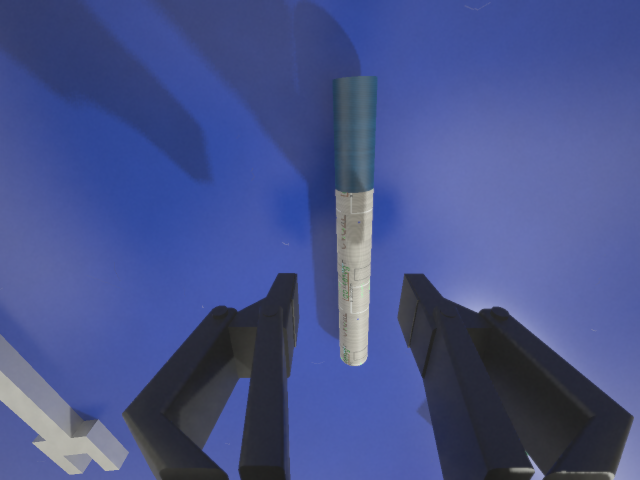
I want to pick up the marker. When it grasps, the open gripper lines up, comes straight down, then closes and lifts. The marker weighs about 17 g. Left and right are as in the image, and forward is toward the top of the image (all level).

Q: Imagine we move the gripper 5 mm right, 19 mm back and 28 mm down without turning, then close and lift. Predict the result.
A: It's held firmly, and lifts cleanly.
